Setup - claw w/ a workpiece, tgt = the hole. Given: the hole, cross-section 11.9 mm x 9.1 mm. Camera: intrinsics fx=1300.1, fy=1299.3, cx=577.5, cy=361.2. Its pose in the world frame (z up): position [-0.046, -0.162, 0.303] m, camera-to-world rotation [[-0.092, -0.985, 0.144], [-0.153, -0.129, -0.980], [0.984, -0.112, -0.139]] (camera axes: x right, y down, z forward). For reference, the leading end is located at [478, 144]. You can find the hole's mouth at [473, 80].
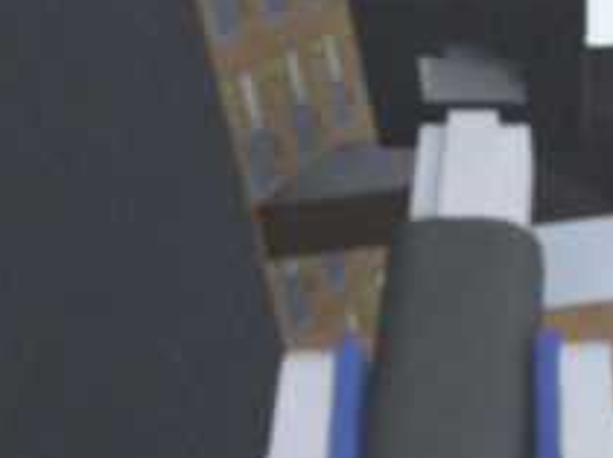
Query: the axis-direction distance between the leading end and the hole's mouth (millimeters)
10.4 mm

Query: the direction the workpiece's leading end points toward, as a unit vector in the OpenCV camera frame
[0.03, -0.86, 0.51]

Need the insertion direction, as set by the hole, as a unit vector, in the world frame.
[0.92, -0.38, 0.06]

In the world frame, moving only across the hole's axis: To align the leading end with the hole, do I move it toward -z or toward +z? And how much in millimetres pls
-z, 1.5 mm

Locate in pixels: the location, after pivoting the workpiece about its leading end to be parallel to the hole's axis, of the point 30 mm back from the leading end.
[457, 379]

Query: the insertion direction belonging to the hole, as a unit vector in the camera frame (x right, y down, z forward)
[0.03, -0.86, 0.50]

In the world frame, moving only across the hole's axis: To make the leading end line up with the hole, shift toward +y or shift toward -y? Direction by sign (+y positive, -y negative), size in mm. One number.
-0.8

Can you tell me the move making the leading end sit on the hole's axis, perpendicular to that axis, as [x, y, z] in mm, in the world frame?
[-0.3, -0.8, -1.5]

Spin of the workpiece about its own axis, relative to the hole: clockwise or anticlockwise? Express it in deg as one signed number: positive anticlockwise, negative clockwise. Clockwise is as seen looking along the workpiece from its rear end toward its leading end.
+1

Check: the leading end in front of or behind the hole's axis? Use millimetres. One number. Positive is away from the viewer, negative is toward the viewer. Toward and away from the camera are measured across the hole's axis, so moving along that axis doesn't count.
-1.3

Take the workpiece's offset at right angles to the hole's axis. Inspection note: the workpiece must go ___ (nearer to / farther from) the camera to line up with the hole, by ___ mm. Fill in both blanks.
Farther from, 1.3 mm

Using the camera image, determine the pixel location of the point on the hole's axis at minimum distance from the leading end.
[466, 150]

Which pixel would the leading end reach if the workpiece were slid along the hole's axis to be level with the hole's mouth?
[484, 74]

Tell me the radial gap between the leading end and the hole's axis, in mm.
1.8 mm
